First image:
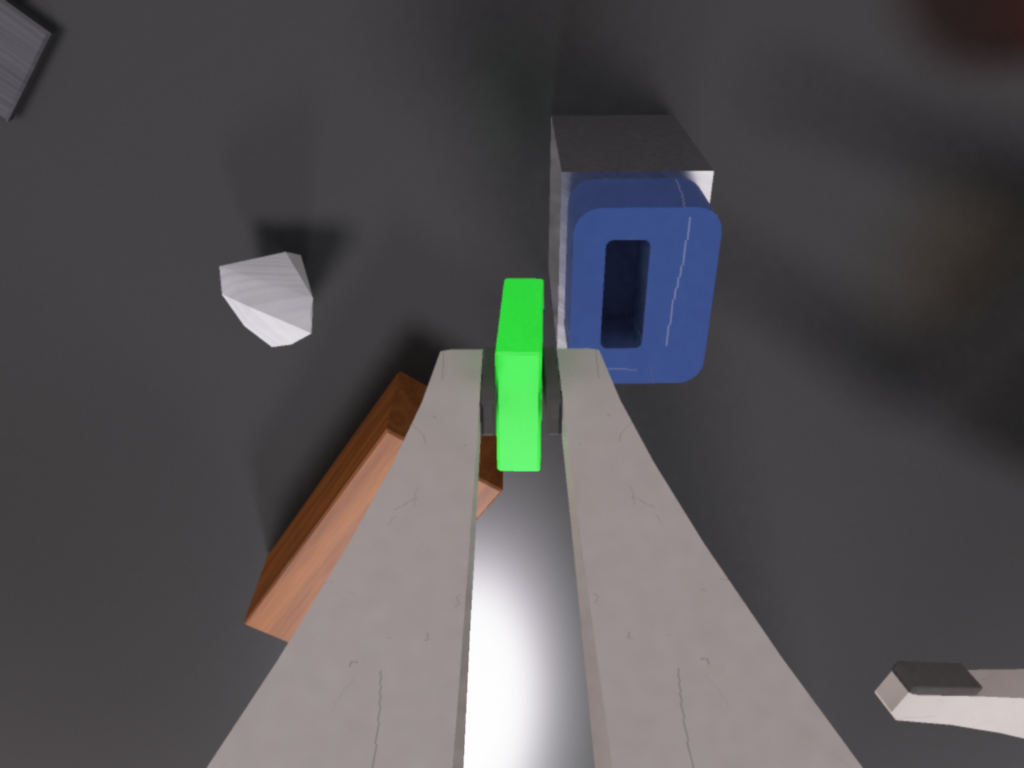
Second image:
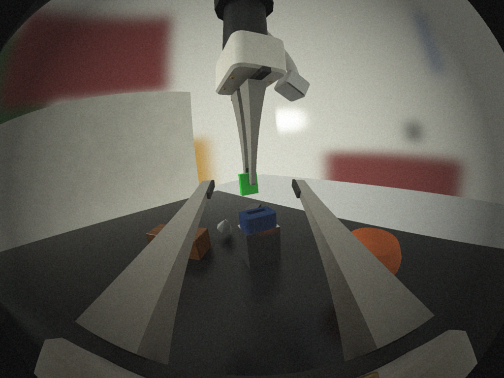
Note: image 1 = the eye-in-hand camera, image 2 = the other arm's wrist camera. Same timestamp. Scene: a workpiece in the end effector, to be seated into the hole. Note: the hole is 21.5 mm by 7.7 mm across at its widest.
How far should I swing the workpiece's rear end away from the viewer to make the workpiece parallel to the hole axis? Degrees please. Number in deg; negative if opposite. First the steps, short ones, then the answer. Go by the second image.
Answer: If it were straight, the workpiece would be seen about 75° from end-on
It's seen about 78° from end-on
Its rear end leans 78 - 75 = 3° away from the viewer, so its leading end points toward the viewer
=> -3

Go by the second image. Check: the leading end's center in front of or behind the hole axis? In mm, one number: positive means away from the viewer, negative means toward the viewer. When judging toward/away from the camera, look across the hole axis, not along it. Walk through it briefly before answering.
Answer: The second image: leading end at [249, 194], hole at [256, 211]
The first image: leading end at [523, 333], hole at [624, 296]
Let g be the gap along the axis, d the offset away from the second image's camera, and s the offset to the right in the second image
s ≈ -6.0 mm
In the second image it looks 19.9 mm out along the axis: 0.93 g + 0.36 d + 0.01 s = 19.9
In the first image it looks -17.2 mm across the axis (right is positive): -0.78 d + 0.63 s = -17.2
Solving: g = 14.8 mm, d = 17.2 mm
=> 17.2

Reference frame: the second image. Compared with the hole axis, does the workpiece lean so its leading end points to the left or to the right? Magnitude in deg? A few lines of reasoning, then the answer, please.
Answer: Leading end at [249, 194]
20 mm back along its center line: [247, 176]
If it were straight, that would be at [248, 176]
The difference has a component of 0.3 px to the left
At about 0.91 px/mm, that's 0.3 / 0.91 = 0.3 mm
Its rear end leans asin(0.3 / 20) = 1° that way, so its leading end points to the right
=> 1° right
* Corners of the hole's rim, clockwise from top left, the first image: [606, 240], [651, 239], [641, 348], [599, 348]
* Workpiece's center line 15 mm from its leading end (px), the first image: [520, 381]
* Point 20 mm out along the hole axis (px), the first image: [640, 351]
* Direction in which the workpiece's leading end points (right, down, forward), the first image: [0.04, -0.53, 0.85]
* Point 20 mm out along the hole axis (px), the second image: [255, 193]
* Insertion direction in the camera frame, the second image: [0.09, 0.97, 0.23]
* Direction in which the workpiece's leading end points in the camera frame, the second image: [0.10, 0.98, 0.18]
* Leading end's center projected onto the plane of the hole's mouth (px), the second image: [250, 206]
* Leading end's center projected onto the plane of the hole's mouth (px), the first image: [522, 293]
